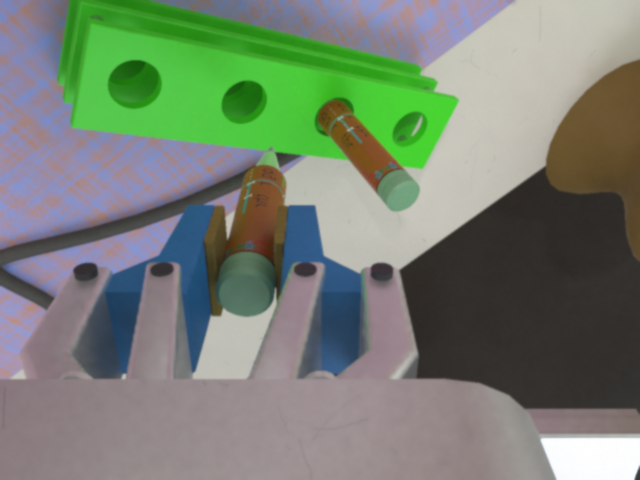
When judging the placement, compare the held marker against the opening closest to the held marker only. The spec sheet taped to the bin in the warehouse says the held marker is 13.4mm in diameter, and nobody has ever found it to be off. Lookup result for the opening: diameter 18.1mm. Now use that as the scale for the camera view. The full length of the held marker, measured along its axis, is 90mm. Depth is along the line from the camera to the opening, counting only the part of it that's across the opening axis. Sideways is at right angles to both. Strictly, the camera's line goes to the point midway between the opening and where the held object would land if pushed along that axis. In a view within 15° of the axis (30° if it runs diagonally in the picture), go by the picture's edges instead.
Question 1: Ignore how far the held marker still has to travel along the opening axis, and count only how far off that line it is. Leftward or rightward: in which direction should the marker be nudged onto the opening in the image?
Rightward
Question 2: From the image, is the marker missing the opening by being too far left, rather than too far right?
Yes
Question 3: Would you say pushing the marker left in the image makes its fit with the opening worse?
Yes
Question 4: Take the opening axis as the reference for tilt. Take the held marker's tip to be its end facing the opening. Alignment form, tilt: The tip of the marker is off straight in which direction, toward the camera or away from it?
The tip is off straight by 24° away from the camera.
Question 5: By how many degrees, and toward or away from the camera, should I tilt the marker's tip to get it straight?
24 degrees, toward the camera.
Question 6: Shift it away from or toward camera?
Toward
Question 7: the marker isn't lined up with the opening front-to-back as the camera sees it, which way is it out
back, away from the camera
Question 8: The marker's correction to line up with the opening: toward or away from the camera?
Toward
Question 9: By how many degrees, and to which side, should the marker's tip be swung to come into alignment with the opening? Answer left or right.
15 degrees, left
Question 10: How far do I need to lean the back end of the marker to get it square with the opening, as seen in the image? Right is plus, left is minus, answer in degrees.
15°
